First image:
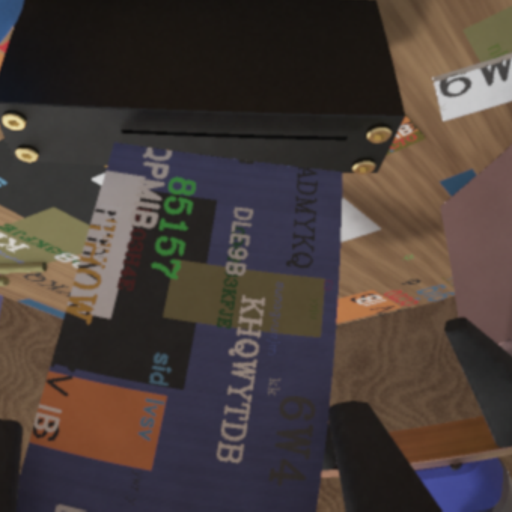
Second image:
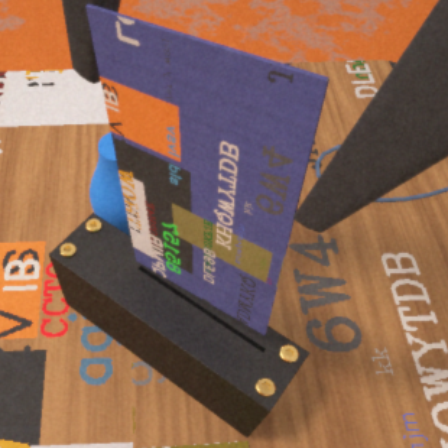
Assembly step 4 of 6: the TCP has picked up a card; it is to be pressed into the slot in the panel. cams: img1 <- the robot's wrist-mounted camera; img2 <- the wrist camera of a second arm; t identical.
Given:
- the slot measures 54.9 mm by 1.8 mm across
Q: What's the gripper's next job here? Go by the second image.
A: Swing the card's tail end 6 degrees right and 3 degrees to the near side, pivoting on its tip. Move the card 1.5 mm right and 1.0 mm to the near side. Then push it straight in.
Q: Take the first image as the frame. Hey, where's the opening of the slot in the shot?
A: [235, 135]
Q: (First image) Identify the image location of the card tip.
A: [227, 158]
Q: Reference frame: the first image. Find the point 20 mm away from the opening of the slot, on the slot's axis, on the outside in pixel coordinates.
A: [235, 210]
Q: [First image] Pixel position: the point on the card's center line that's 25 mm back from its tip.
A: [212, 257]
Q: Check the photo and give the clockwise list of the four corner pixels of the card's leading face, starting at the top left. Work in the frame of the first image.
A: [120, 142], [336, 170], [336, 172], [120, 144]
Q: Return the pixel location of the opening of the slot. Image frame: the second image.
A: [198, 307]
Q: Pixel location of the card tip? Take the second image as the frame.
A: [196, 294]
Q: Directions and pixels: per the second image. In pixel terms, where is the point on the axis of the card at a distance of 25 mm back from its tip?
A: [195, 248]
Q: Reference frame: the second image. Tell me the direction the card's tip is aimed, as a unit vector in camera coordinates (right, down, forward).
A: [0.10, 0.52, 0.85]
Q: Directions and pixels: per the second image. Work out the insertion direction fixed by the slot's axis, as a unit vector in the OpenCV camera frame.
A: [0.01, 0.46, 0.89]
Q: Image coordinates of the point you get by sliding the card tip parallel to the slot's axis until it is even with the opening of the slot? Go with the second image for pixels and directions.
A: [195, 303]
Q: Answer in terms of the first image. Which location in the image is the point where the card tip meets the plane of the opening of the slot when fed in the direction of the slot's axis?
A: [228, 135]
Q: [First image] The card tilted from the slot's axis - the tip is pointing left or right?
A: right
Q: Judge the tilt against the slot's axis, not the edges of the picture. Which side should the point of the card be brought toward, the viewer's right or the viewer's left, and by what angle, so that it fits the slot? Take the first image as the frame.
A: The viewer's left, 7°
